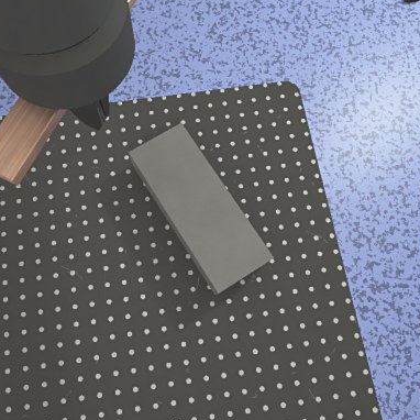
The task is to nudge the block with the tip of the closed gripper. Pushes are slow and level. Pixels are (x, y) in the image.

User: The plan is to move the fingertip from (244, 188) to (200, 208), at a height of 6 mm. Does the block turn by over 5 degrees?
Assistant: No

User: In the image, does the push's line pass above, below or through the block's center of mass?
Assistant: Through it

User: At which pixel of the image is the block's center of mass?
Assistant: (197, 208)
